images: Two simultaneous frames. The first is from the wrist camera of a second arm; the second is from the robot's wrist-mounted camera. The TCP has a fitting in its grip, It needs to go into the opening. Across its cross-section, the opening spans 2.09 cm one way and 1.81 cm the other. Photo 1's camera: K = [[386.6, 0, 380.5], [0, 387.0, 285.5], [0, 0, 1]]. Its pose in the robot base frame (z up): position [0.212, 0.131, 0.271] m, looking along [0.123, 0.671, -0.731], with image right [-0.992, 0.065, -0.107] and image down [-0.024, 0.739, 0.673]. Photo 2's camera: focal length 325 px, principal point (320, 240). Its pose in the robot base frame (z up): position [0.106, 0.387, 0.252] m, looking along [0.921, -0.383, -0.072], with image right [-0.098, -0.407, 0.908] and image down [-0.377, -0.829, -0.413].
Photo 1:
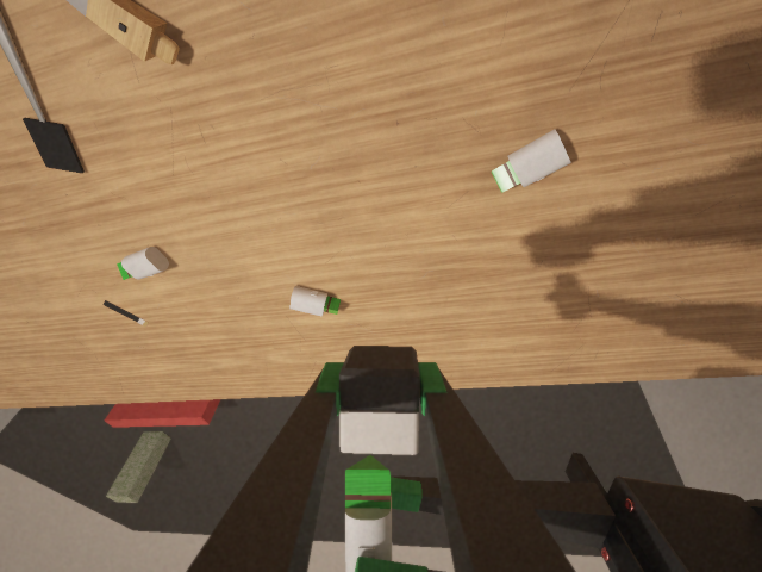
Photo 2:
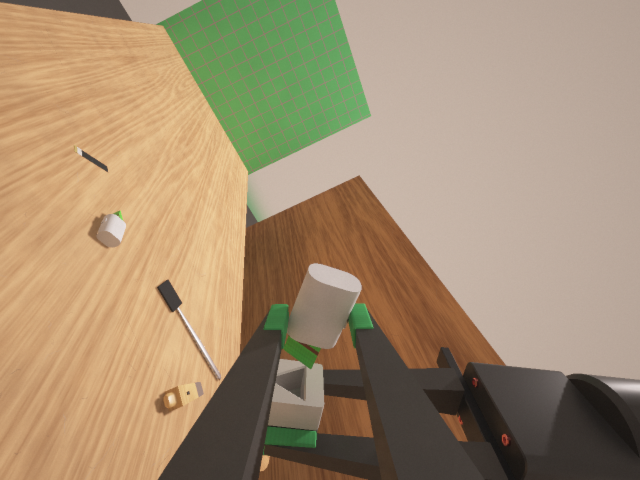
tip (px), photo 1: (368, 464)
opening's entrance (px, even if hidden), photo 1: (381, 431)
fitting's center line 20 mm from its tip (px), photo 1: (369, 517)
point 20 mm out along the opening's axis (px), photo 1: (380, 478)
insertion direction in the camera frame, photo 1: [0.00, -0.99, -0.14]
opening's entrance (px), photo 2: (292, 380)
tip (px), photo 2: (301, 354)
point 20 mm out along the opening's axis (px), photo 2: (298, 348)
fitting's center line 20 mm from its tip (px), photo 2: (315, 323)
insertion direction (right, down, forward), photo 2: [-0.18, 0.92, 0.36]
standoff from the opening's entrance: 12.4 mm
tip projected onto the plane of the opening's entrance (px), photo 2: (297, 374)
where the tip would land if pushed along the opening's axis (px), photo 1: (368, 434)

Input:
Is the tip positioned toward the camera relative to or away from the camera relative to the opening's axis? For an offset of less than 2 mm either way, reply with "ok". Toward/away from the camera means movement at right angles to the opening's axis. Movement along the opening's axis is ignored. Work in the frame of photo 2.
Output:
away

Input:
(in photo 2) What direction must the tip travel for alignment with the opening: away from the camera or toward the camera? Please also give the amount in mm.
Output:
toward, 4.9 mm

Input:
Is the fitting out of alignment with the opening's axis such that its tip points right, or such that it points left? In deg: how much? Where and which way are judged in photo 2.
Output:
left, 9 degrees

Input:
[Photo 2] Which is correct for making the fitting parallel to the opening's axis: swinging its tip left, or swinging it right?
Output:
right
